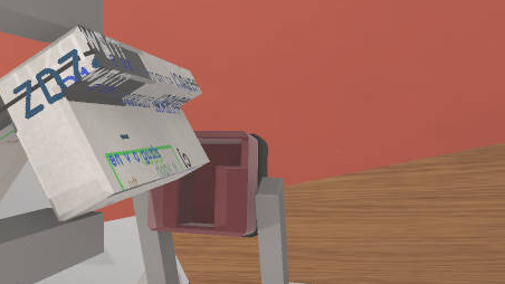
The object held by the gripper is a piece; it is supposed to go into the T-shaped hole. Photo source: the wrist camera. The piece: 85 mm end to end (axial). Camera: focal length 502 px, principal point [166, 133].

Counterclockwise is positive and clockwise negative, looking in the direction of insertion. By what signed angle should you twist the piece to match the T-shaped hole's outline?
-29°

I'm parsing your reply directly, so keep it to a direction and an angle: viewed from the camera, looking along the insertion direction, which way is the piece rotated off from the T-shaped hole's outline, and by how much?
counterclockwise 29°

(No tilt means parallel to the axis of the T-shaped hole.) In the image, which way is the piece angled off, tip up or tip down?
Tip up

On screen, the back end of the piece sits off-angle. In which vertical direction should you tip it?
Up

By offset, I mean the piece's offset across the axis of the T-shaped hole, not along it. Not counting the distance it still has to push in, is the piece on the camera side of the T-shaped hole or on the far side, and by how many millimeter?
On the far side, 9.8 mm.

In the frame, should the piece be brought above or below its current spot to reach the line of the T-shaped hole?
Below

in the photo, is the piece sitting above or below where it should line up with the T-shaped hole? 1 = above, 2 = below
1

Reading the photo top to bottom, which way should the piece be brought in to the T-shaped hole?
Toward the bottom

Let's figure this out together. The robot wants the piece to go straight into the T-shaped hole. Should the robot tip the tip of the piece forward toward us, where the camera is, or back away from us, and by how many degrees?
Forward toward us, 5 degrees.
